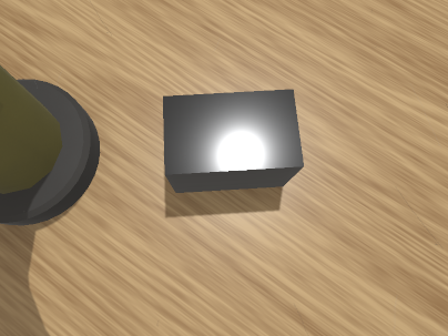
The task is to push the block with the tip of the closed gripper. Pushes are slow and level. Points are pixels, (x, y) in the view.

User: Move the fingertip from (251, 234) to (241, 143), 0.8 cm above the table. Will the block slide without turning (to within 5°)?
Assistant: No
